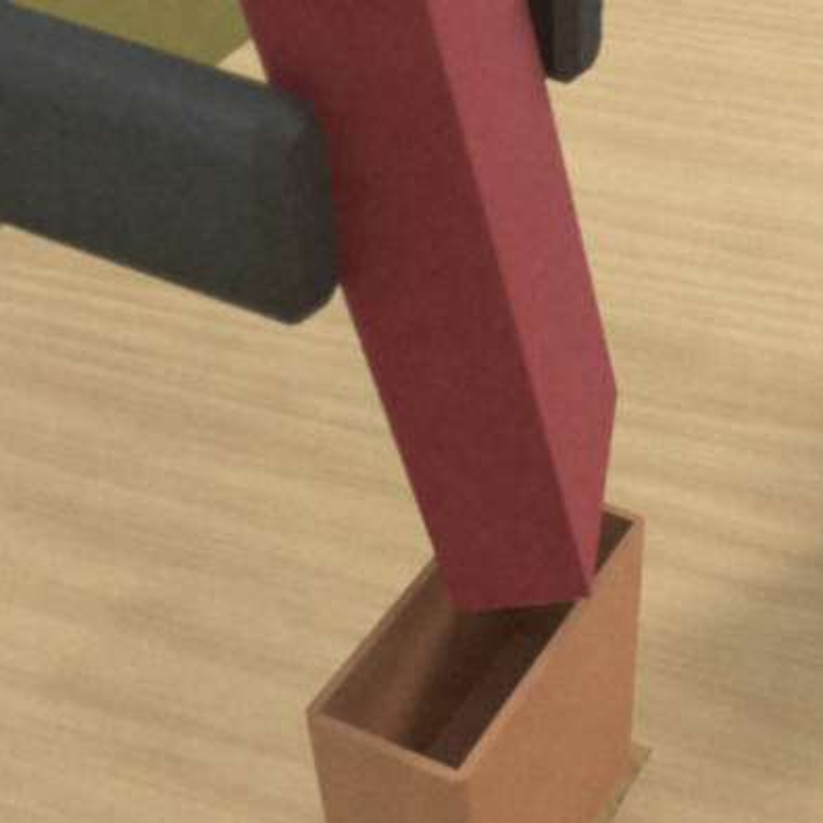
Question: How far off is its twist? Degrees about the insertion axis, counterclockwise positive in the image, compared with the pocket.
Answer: +23
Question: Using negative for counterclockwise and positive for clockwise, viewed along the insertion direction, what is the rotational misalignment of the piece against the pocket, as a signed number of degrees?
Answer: -23°
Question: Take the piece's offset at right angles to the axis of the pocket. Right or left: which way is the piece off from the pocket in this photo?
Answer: It's off to the right.
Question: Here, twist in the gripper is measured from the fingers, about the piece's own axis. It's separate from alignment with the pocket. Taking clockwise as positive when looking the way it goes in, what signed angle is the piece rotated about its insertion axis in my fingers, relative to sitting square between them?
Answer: -23°
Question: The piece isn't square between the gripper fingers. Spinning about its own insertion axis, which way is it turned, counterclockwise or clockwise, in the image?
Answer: counterclockwise
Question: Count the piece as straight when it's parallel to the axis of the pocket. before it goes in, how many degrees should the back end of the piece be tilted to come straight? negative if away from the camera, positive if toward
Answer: +8°
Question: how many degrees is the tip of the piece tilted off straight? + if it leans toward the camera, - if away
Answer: +8°
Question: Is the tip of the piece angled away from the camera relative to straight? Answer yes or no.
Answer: no
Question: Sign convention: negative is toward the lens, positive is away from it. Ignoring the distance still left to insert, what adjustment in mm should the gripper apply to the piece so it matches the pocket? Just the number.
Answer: -11.4
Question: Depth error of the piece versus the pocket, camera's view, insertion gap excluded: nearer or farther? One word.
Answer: farther
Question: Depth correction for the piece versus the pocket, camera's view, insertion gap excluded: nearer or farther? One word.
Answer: nearer
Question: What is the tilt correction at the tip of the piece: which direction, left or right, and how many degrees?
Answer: Left, 13°
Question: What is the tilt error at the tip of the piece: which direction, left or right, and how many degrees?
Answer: Right, 13°
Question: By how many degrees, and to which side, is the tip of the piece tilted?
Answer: 13° to the right
